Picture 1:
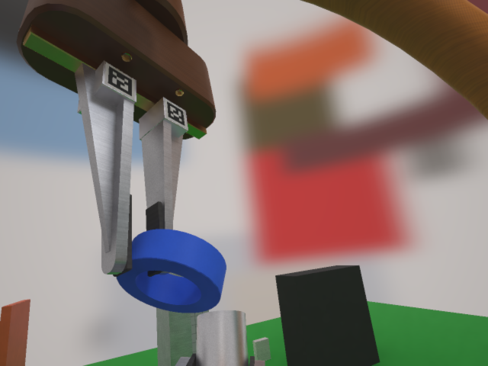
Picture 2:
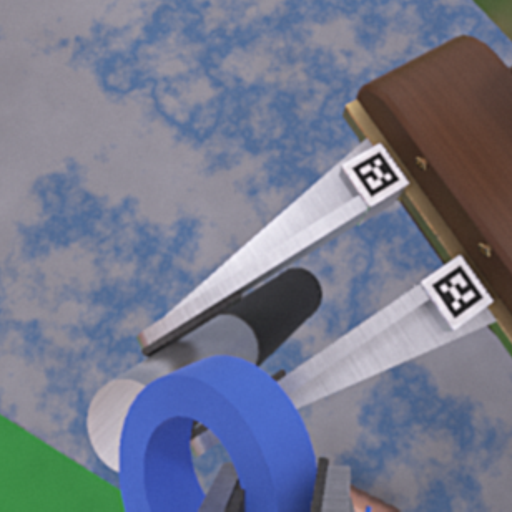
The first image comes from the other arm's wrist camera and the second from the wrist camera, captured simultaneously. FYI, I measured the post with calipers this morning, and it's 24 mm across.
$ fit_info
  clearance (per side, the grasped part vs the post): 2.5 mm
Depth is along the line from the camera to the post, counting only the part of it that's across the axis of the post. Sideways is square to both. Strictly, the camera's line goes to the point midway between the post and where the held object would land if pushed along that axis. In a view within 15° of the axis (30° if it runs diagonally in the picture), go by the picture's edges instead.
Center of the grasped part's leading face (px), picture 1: x=168, y=289
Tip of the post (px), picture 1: x=221, y=315
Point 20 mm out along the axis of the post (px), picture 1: x=220, y=275
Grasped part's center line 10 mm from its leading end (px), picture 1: x=175, y=268
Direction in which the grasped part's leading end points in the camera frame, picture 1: [-0.12, 0.65, -0.75]
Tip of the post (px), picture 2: x=127, y=426
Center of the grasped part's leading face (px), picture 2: x=235, y=458
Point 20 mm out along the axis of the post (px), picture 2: x=73, y=468
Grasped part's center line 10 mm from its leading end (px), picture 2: x=204, y=479
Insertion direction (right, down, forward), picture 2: [0.26, 0.04, 0.96]
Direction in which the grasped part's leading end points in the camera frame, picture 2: [0.54, 0.05, 0.84]
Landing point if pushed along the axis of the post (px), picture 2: x=248, y=442
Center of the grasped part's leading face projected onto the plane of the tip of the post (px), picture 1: x=166, y=307
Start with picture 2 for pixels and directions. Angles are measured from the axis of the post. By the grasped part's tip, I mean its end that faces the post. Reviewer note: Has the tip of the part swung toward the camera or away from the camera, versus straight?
The tip has swung 12° toward the camera.
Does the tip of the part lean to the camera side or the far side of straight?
It leans to the camera side, by 12°.
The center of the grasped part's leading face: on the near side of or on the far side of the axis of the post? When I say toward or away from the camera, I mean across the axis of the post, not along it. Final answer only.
Near side
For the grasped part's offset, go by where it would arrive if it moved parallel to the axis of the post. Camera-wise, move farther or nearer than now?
Farther
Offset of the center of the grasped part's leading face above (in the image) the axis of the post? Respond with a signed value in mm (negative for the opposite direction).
-23
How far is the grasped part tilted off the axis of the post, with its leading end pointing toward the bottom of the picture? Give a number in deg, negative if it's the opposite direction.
12
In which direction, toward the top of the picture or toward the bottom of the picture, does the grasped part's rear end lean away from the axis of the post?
Up
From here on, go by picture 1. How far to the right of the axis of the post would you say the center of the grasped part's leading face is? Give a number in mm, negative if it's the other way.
-25
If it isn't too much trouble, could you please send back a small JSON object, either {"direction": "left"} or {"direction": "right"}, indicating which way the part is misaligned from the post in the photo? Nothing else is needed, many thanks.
{"direction": "left"}
